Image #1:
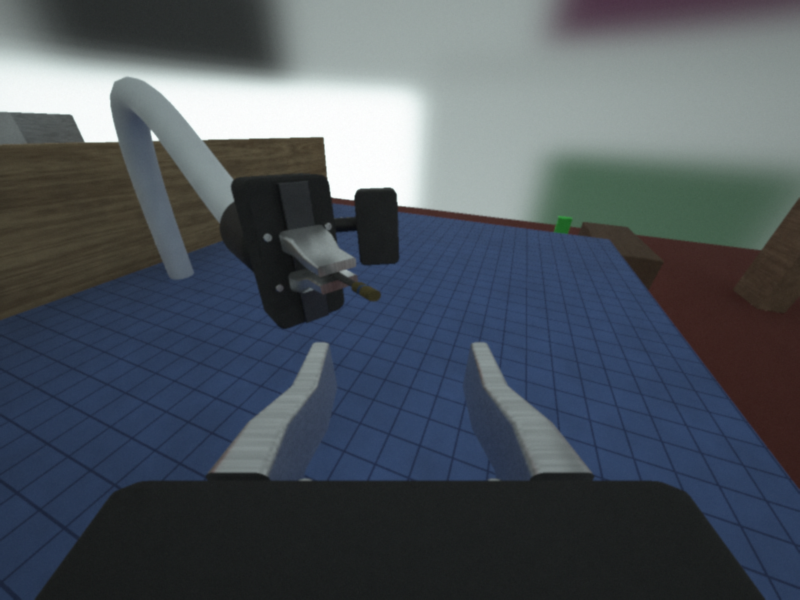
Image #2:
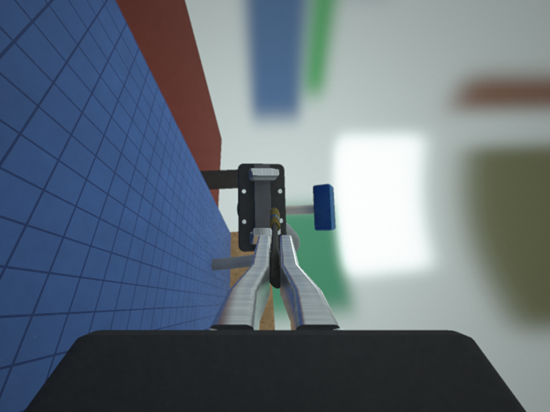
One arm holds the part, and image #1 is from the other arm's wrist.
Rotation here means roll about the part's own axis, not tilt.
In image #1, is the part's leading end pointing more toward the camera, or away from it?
Toward

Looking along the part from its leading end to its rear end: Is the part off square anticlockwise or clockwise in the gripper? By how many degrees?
Clockwise, 19.1 deg
